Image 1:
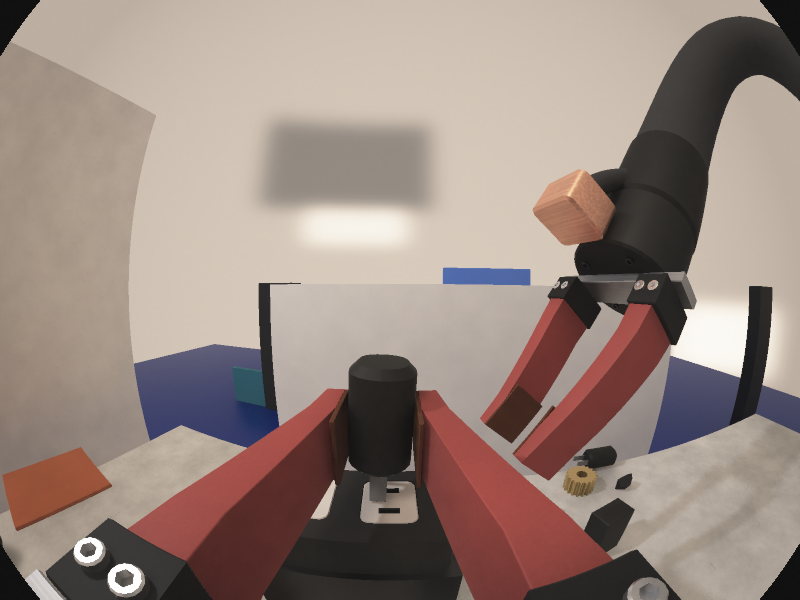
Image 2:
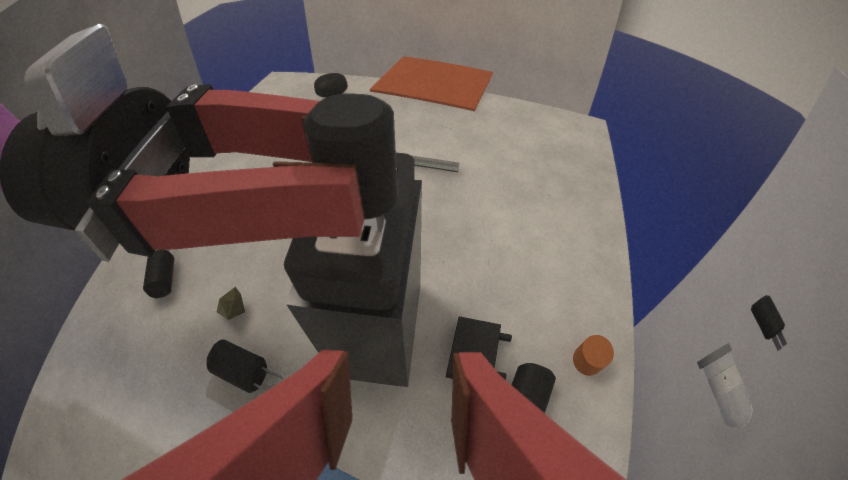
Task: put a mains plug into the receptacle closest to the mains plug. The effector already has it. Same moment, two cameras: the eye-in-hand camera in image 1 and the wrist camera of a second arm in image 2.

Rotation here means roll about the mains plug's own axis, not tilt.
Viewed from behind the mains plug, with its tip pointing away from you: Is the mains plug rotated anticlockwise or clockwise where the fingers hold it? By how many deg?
0 degrees
